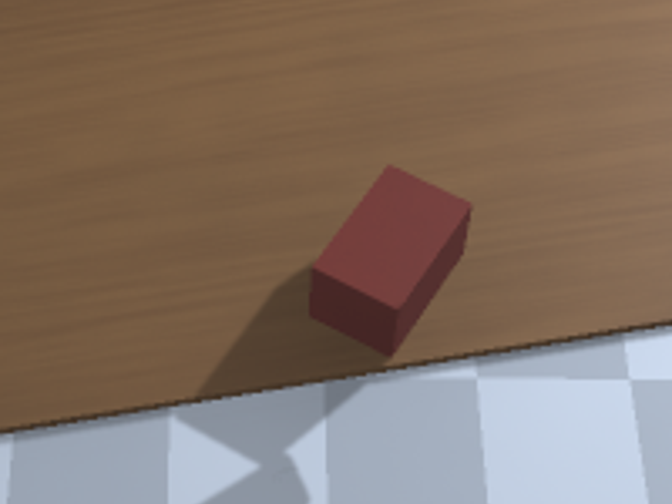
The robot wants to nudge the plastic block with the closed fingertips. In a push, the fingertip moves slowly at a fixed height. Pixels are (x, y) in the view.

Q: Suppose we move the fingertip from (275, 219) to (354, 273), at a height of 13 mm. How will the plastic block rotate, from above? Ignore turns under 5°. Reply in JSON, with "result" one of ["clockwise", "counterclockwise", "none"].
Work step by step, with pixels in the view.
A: In the view, it goes mostly right.
The center of mass is at (390, 260). Projected to the push's height, it's at (391, 252).
The push's line passes below the center of mass.
Pushing right, below the center of mass, turns it counterclockwise.
Answer: {"result": "counterclockwise"}
